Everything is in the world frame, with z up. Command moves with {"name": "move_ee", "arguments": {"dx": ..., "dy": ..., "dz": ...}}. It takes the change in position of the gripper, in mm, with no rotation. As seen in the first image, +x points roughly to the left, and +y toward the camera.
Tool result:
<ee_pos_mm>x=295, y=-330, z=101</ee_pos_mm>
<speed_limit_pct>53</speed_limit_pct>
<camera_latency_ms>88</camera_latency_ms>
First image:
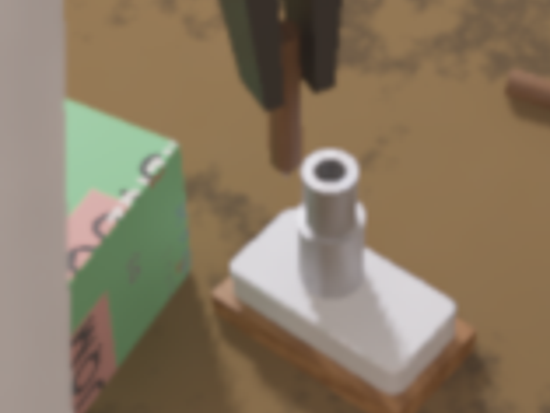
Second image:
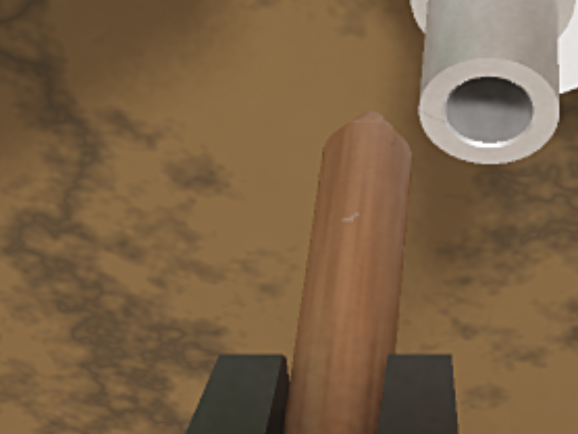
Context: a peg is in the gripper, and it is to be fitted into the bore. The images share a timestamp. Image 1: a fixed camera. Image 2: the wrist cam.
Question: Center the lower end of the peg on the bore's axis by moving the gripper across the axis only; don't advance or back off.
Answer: {"name": "move_ee", "arguments": {"dx": -12, "dy": -2, "dz": 0}}
